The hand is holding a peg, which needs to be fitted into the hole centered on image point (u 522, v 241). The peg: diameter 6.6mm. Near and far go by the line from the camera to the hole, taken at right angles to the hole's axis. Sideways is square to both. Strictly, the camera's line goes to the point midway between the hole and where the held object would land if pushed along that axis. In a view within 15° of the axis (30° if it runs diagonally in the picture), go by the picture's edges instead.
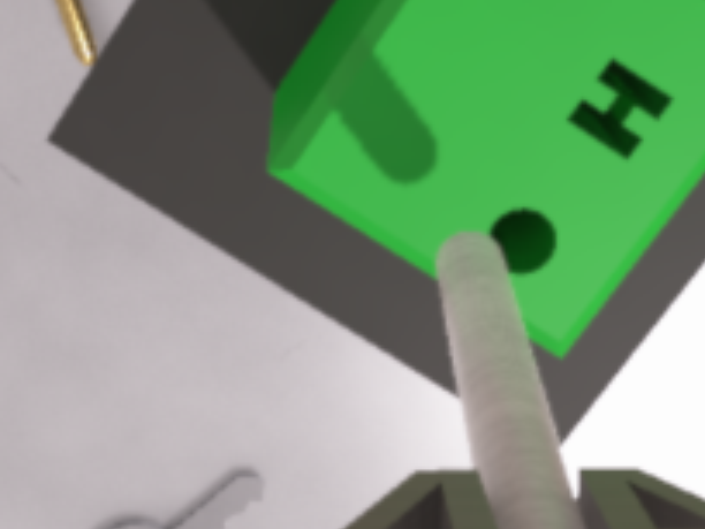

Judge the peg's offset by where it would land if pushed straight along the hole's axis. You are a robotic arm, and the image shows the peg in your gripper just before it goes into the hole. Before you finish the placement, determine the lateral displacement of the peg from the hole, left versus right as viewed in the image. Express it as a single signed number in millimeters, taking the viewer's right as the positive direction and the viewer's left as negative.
-5.8 mm

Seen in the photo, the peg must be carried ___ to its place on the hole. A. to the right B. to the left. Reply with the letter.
A

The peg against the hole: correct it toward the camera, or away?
away

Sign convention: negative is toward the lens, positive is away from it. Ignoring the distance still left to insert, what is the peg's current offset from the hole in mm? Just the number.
-3.8
